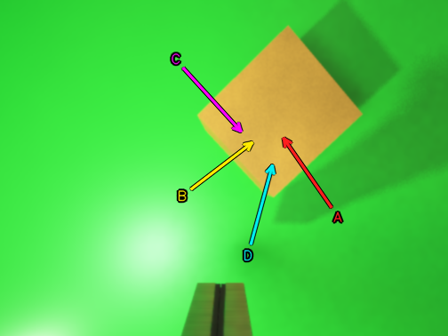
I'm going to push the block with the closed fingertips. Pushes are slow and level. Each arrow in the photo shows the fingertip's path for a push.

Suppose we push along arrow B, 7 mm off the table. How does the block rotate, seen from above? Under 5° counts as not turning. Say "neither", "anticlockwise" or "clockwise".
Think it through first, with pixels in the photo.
The push goes from (191, 188) to (251, 142).
In the photo, it goes mostly right.
The center of mass is at (274, 123). Projected to the push's height, it's at (271, 127).
The push's line passes through the center of mass.
Pushing right, through the center of mass, slides it with almost no turn.
Answer: neither
